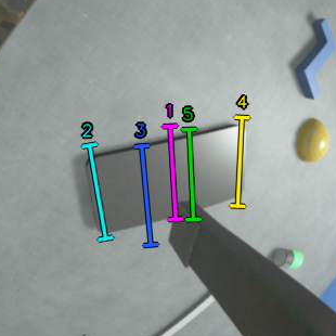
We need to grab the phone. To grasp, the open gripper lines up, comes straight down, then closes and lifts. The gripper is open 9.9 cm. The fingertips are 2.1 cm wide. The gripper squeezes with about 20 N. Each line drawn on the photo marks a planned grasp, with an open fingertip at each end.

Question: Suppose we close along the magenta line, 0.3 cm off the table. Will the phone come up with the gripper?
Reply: Yes
